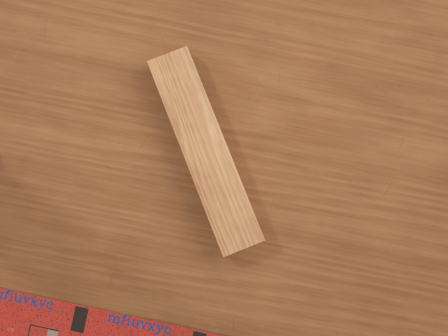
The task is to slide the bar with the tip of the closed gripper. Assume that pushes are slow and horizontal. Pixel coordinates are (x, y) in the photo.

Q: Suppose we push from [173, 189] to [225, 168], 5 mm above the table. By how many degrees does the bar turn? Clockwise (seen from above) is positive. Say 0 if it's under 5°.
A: -24
